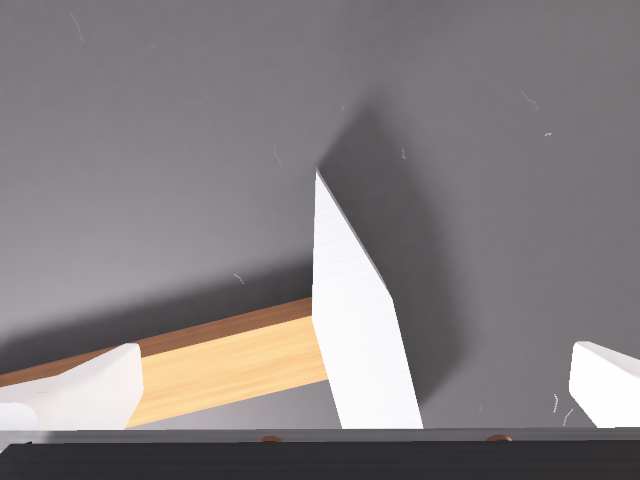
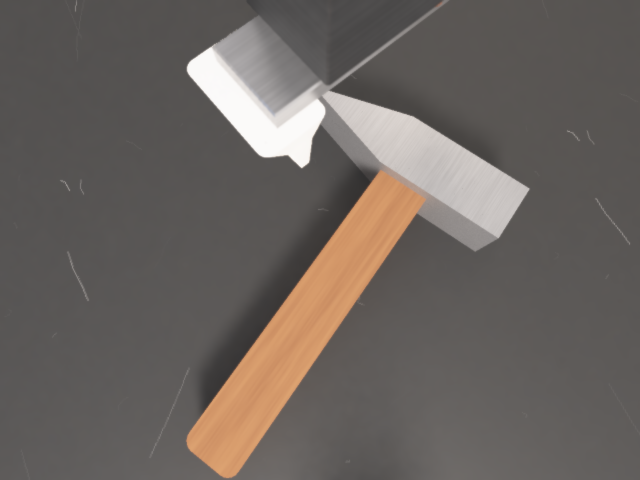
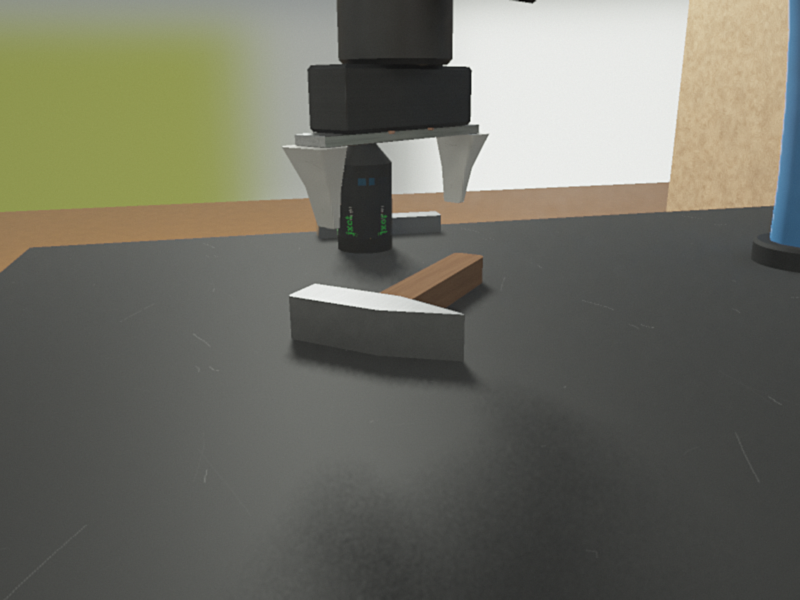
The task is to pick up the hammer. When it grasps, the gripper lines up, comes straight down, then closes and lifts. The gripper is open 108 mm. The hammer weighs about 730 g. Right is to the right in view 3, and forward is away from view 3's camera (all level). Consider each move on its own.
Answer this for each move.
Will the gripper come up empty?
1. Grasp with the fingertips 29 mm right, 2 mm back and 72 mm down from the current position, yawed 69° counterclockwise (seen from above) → Yes.
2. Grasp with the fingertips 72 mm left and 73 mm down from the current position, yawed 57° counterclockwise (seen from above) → Yes.
